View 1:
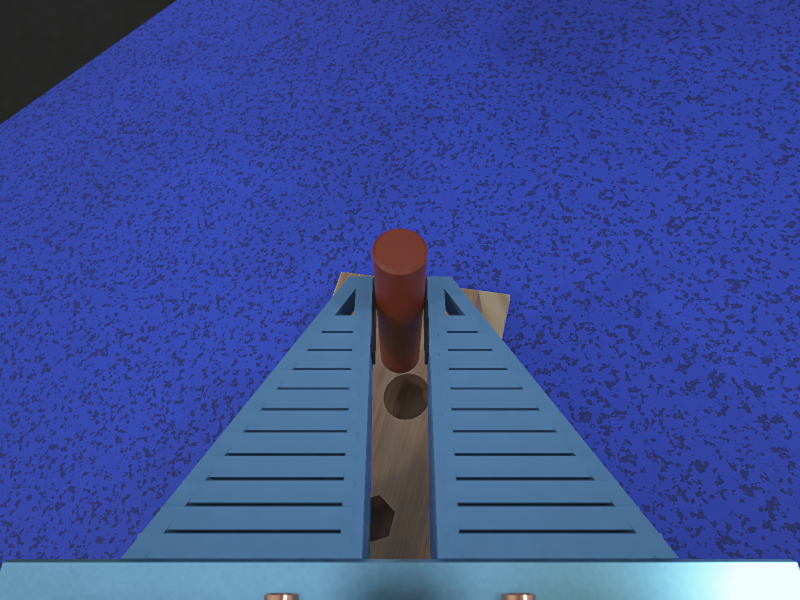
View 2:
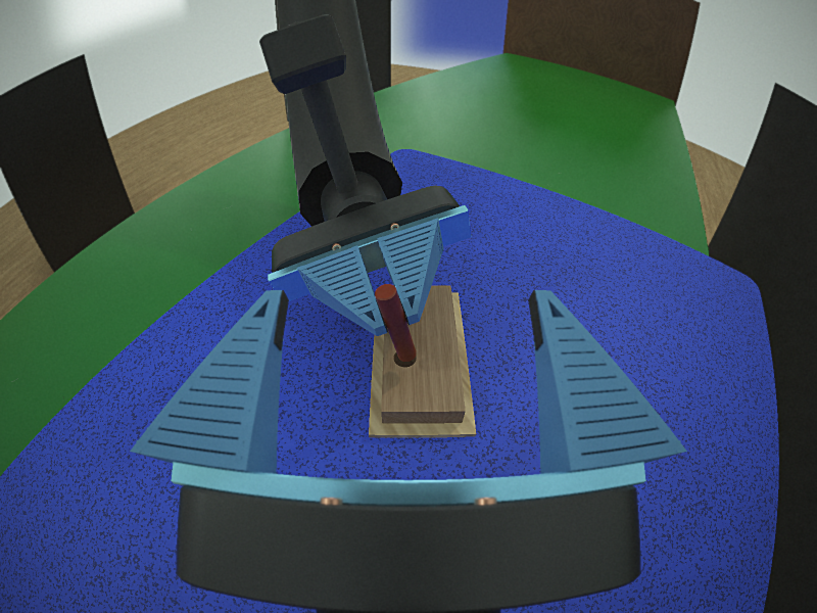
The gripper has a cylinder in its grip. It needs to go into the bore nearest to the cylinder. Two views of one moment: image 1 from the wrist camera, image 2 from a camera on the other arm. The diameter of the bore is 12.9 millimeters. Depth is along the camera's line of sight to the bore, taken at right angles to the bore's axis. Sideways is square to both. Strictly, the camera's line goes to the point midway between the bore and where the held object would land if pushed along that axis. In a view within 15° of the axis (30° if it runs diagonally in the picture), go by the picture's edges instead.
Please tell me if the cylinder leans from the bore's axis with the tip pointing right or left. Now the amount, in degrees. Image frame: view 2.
Right, 12 degrees
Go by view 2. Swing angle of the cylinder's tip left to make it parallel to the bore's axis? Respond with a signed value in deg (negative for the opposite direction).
12
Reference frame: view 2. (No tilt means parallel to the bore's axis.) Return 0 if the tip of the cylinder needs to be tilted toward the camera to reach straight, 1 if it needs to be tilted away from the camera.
0
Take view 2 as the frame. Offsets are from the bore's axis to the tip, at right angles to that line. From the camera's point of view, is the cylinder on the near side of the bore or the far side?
The near side.
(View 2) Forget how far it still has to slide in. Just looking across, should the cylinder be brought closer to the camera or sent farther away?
farther away
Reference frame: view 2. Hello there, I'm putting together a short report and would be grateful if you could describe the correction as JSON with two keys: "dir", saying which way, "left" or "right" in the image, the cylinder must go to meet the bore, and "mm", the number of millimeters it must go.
{"dir": "left", "mm": 1.3}
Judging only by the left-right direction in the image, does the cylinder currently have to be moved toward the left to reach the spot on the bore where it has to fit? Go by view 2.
Yes
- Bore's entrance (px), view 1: (406, 396)
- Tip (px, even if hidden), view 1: (399, 355)
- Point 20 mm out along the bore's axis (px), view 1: (389, 369)
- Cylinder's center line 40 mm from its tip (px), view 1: (399, 276)
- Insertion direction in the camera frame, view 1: [0.22, 0.47, 0.86]
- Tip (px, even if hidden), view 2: (407, 354)
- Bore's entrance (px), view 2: (404, 357)
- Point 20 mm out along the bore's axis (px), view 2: (405, 335)
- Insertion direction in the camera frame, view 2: [-0.02, 0.70, 0.71]
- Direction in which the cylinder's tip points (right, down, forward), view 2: [0.19, 0.65, 0.73]
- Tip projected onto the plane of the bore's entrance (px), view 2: (407, 367)
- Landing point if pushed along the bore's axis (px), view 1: (409, 372)
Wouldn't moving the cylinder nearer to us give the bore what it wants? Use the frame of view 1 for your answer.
Yes
